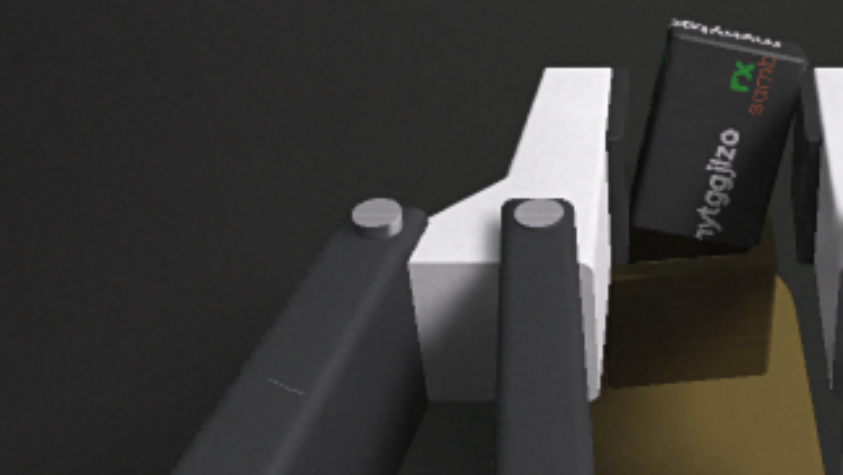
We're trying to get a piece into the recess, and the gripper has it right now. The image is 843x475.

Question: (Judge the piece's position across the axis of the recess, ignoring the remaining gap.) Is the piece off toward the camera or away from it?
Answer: toward
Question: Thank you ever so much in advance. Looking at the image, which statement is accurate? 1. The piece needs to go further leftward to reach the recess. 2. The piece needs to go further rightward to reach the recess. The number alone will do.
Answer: 1
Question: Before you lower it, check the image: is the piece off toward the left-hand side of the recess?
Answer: No
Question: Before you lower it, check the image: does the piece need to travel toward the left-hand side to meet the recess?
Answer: Yes
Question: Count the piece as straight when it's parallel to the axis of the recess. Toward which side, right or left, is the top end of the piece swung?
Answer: right
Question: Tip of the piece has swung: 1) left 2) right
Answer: 1
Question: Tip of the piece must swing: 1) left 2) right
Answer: 2
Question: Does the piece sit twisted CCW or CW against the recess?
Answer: It sits twisted 6° CW.
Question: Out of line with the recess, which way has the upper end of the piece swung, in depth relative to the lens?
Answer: Away from the lens
